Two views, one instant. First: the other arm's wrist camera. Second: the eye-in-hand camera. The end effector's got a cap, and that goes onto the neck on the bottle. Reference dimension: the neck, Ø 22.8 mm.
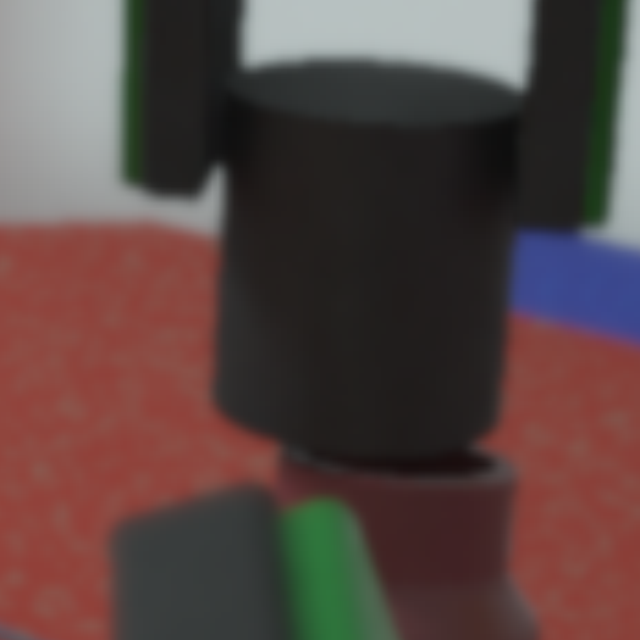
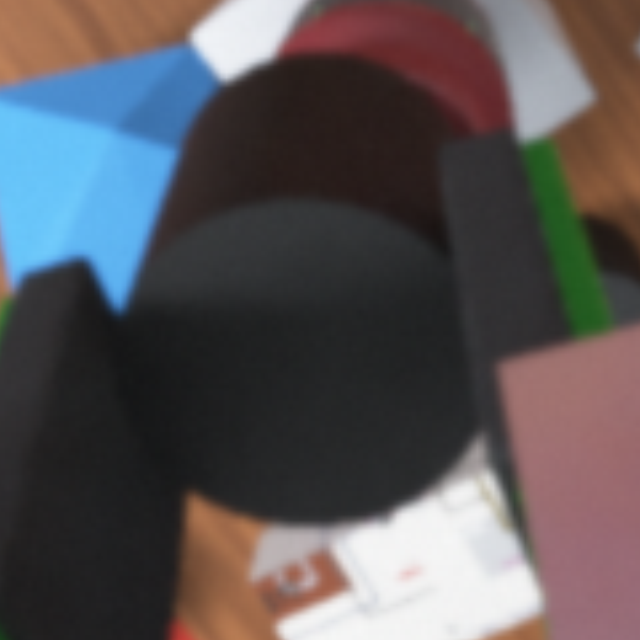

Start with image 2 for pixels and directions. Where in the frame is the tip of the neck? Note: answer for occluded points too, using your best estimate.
(374, 181)

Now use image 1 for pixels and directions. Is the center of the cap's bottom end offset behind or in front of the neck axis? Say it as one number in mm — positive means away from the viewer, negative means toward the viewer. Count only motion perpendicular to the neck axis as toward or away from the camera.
2.6

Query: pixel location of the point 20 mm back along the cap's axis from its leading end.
(369, 203)

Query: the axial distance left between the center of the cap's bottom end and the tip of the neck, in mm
3.6

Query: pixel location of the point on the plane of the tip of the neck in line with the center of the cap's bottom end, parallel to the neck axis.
(352, 445)

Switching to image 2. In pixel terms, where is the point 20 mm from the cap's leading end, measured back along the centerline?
(310, 294)

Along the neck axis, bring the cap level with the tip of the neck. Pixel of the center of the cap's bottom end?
(323, 174)

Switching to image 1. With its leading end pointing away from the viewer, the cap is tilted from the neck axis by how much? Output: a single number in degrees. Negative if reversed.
8

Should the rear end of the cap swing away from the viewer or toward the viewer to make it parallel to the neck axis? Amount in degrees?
8° away

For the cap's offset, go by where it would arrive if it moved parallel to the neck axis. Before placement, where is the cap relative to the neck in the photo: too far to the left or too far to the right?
It's too far to the left.

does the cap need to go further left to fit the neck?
no

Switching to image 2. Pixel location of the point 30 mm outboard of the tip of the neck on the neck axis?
(356, 307)

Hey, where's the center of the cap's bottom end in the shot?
(320, 185)

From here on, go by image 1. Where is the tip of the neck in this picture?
(397, 455)

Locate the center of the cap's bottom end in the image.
(355, 407)
